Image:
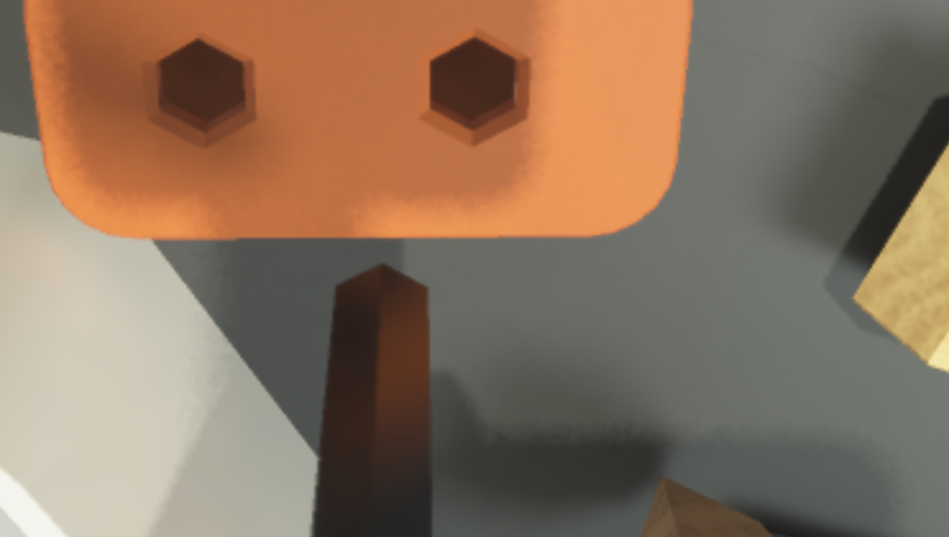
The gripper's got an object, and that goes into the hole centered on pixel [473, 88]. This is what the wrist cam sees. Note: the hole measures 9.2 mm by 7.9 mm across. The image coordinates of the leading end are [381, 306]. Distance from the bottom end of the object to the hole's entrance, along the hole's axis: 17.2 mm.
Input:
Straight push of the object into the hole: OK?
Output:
Not yet. Shift the object 9.0 mm right and 12.0 mm toward the camera. Then slide it straight in.
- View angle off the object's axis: 30 degrees
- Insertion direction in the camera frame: [0.01, -0.50, 0.87]
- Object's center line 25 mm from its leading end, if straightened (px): [380, 491]
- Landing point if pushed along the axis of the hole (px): [382, 213]
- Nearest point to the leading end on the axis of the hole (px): [485, 170]
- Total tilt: 1 degree
